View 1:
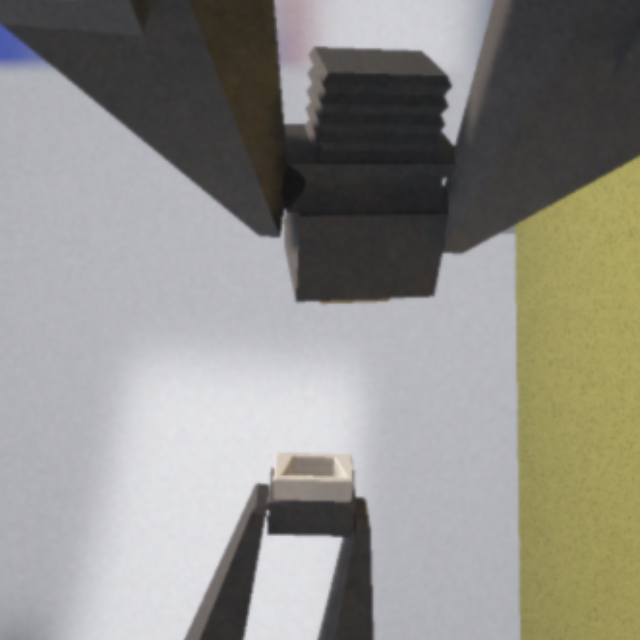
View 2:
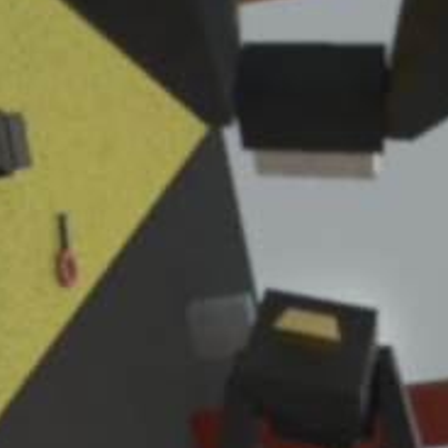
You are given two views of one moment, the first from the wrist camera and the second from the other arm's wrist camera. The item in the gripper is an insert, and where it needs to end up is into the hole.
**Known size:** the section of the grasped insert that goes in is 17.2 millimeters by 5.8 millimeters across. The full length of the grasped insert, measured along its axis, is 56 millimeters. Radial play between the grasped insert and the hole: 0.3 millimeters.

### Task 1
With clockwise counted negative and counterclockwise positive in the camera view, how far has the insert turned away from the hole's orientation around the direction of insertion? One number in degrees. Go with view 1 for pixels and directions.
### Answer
+9°
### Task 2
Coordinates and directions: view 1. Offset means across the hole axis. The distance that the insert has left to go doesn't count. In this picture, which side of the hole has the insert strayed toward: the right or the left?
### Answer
It has strayed toward the right.
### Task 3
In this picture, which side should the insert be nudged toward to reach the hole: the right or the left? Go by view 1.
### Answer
It should be nudged toward the left.
